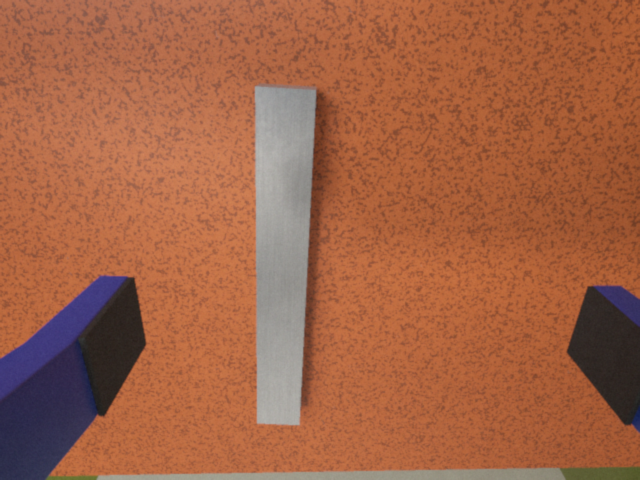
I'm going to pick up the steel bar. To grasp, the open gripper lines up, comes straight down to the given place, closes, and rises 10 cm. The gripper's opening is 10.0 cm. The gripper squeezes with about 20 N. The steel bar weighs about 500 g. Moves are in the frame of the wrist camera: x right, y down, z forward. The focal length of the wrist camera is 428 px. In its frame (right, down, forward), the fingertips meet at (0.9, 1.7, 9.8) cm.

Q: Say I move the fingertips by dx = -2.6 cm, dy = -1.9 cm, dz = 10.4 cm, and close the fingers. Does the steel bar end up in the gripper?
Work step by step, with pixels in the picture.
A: Open fingertips: (178, 234) and (389, 238)
Their height above the table: 0.9 cm
Way in: clear.
The fingers overlap it by 0.6 cm from their tips.
Width at the pads: 2.4 cm
Once gripped, the pads press on it head-on.
Weight: about 500 g
Center of mass: (282, 279), 2.4 cm horizontally from the middle of where it's gripped
The pads can hold that.
Answer: Yes
